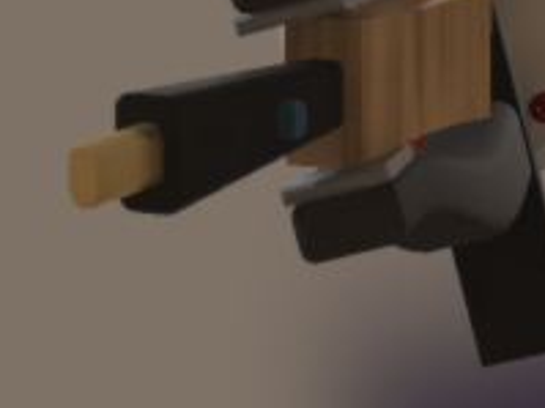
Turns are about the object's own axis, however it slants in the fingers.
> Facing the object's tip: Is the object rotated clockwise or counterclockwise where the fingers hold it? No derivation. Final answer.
clockwise
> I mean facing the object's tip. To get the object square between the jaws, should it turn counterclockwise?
yes
